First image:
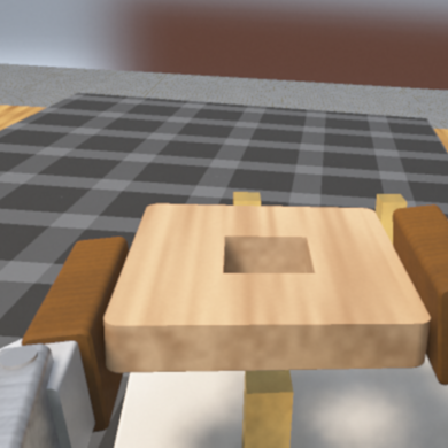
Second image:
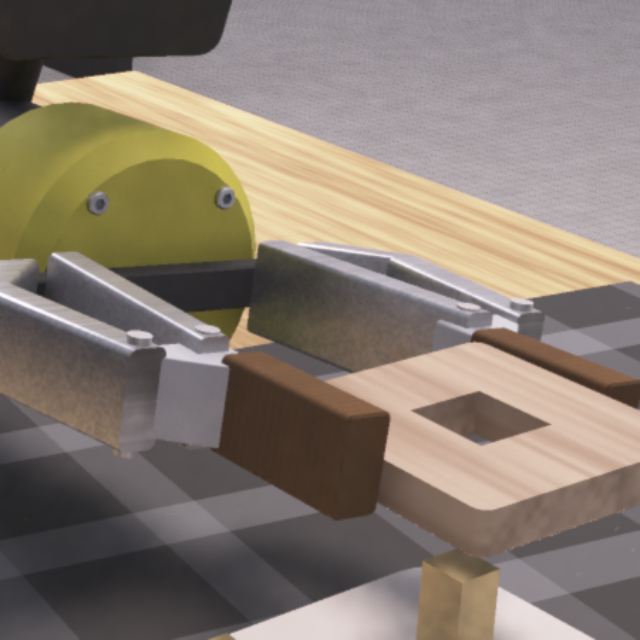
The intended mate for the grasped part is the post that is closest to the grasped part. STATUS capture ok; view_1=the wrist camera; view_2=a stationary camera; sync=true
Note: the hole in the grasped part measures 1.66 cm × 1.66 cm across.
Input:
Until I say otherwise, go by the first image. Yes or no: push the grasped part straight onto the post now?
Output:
Yes. It's lined up and straight, so push it straight on.

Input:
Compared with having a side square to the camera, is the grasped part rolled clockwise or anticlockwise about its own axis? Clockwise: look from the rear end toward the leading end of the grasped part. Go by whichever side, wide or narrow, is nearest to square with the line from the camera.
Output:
anticlockwise
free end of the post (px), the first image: (268, 378)
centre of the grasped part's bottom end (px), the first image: (265, 293)
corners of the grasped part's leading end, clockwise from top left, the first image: (148, 238), (369, 241), (428, 368), (102, 374)
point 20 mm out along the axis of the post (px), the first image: (272, 291)
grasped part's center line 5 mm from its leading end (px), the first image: (266, 269)
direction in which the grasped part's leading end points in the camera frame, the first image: [-0.07, 0.95, 0.30]
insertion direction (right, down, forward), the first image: [-0.07, 0.95, 0.30]
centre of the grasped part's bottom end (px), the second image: (475, 461)
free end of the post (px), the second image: (461, 564)
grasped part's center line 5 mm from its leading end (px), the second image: (478, 435)
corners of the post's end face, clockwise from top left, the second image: (422, 560), (459, 547), (500, 568), (462, 583)
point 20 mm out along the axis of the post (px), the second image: (470, 462)
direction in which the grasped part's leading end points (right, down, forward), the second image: [0.01, 0.95, 0.32]
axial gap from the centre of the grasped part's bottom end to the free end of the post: 19.7 mm
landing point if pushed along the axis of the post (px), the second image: (466, 562)
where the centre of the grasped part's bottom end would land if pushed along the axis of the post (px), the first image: (261, 379)
